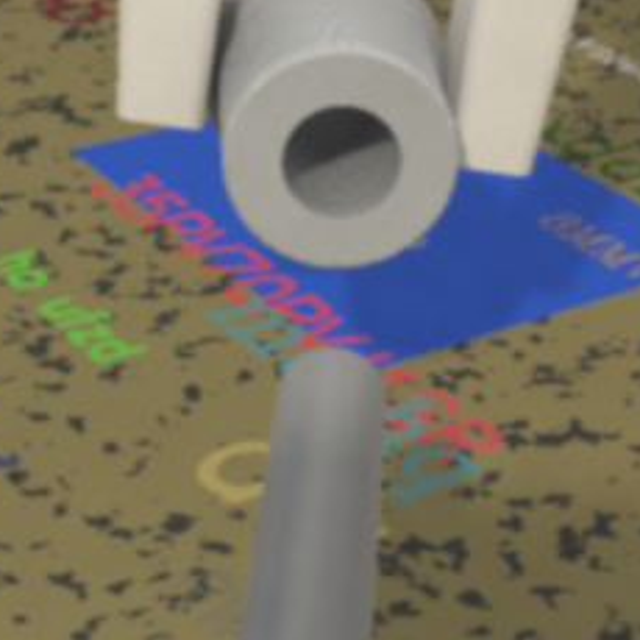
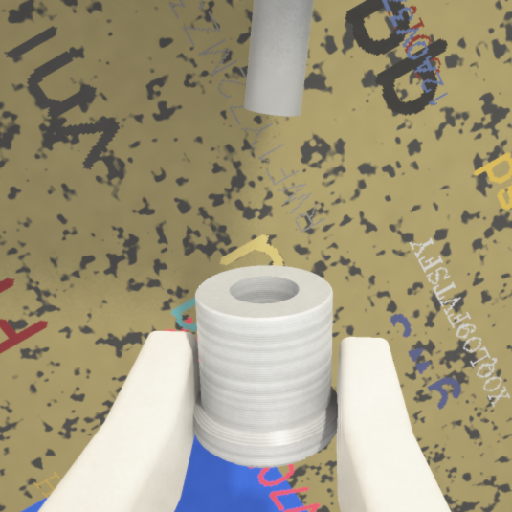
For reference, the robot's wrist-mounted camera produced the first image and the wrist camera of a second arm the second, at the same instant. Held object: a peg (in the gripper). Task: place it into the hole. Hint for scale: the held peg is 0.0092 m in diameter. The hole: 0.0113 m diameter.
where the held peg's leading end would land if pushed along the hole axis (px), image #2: (274, 266)
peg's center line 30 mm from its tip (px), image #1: (309, 597)
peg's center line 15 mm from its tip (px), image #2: (282, 13)
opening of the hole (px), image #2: (264, 289)
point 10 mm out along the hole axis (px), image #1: (349, 206)
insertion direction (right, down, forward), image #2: [-0.01, 0.94, 0.35]
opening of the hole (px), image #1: (341, 162)
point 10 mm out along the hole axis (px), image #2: (263, 230)
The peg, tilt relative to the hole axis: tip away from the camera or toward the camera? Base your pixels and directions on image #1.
away
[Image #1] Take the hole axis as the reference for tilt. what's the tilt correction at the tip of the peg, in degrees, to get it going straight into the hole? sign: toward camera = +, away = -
+1.5°
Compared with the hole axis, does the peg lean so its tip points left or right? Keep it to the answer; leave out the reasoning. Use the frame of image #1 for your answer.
right
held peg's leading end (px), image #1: (332, 396)
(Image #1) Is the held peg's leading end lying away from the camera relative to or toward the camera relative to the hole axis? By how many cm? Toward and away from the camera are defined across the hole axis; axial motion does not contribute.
away, 0.93 cm
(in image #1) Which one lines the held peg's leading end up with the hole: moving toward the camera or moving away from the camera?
toward
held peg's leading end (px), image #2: (272, 110)
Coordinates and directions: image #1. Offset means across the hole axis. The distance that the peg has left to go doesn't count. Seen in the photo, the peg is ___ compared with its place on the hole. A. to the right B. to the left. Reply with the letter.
B
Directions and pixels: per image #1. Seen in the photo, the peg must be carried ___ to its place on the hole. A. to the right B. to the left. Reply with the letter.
A
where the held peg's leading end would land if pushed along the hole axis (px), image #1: (314, 258)
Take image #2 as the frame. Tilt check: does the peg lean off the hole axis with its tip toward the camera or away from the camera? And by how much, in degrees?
0.0 degrees
